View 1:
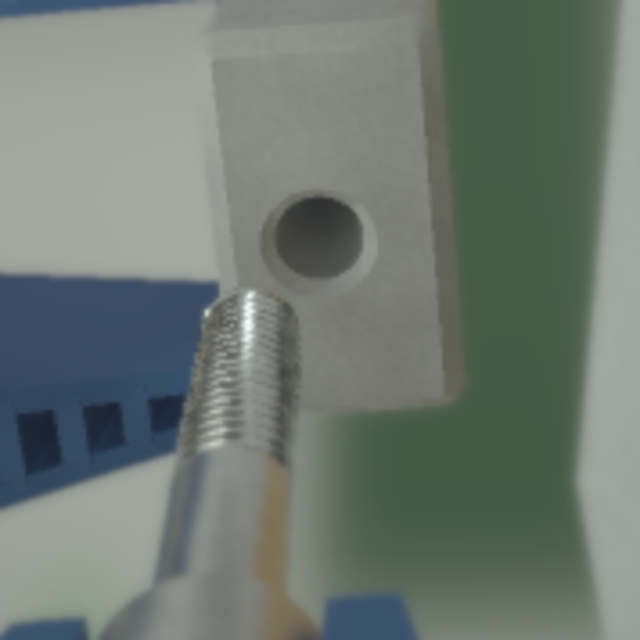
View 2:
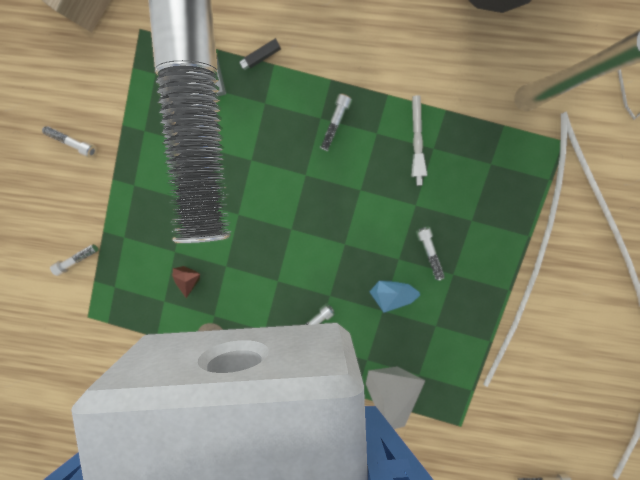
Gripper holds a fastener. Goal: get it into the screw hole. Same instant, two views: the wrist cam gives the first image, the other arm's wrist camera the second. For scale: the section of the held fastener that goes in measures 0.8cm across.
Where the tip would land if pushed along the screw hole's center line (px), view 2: [216, 369]
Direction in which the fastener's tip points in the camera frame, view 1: [-0.08, -0.26, 0.96]
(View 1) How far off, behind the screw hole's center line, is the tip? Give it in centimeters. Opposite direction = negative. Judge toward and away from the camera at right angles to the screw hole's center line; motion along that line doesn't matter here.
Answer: -0.06
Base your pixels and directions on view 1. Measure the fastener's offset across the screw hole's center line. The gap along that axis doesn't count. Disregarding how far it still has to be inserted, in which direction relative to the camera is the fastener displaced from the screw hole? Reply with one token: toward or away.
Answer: toward
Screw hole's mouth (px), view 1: [318, 243]
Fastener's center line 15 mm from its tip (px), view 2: [192, 126]
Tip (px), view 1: [251, 330]
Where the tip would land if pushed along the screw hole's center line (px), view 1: [272, 230]
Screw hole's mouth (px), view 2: [233, 355]
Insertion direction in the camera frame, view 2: [0.06, 0.99, 0.15]
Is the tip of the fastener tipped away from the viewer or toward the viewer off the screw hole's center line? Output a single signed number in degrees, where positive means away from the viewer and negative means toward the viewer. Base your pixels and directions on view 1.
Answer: 1
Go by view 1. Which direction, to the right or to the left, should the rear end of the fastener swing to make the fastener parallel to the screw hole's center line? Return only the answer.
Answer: Left
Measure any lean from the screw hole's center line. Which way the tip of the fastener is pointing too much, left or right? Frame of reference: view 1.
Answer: It points too much to the left.
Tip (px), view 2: [202, 239]
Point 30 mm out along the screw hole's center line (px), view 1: [296, 424]
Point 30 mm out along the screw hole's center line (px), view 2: [214, 158]
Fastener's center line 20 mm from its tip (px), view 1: [233, 482]
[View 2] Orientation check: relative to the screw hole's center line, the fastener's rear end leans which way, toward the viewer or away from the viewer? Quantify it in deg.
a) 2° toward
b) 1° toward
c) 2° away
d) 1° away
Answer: c
